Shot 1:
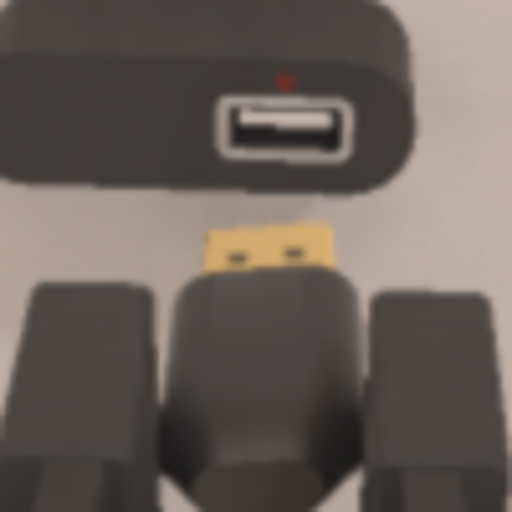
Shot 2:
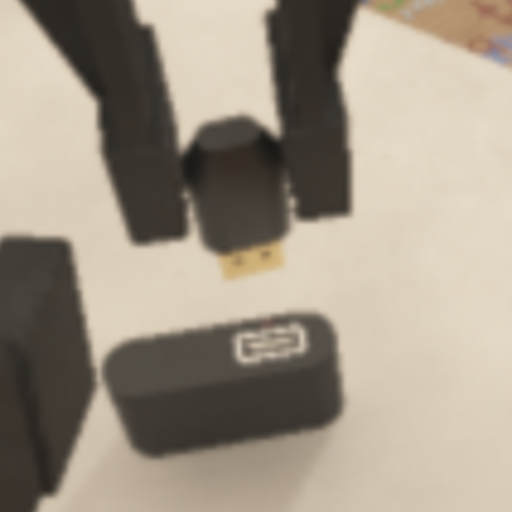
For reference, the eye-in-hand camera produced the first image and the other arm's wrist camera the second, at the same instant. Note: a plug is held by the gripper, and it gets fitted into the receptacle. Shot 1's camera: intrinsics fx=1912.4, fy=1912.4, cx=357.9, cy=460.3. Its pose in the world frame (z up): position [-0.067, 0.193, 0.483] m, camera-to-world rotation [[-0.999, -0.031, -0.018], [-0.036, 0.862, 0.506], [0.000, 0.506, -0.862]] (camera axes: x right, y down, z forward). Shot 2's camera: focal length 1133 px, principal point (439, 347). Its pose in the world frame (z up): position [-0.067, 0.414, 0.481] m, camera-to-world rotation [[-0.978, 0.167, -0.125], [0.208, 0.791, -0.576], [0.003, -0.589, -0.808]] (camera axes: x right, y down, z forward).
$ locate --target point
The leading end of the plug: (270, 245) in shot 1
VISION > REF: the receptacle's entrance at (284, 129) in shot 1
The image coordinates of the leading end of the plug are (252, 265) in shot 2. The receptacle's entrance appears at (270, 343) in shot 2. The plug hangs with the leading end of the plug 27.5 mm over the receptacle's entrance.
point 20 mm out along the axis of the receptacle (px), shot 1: (278, 200)
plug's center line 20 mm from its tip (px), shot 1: (264, 361)
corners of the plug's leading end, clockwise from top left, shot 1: (205, 230), (330, 219), (335, 260), (212, 270)
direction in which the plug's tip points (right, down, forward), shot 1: [-0.01, -0.60, 0.80]
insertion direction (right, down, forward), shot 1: [0.00, -0.51, 0.86]
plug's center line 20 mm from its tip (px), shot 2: (240, 202)
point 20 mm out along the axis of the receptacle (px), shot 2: (258, 284)
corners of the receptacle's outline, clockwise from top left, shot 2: (239, 339), (298, 329), (301, 348), (242, 358)
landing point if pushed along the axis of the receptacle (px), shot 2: (269, 349)
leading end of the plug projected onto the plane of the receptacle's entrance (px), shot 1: (280, 141)

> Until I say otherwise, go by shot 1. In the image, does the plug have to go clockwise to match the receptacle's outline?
Yes.

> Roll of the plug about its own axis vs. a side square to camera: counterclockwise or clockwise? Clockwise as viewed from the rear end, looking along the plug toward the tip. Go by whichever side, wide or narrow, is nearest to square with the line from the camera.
counterclockwise

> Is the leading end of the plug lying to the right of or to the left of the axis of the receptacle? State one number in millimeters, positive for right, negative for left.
-0.3

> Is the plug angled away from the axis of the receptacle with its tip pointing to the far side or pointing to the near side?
near side
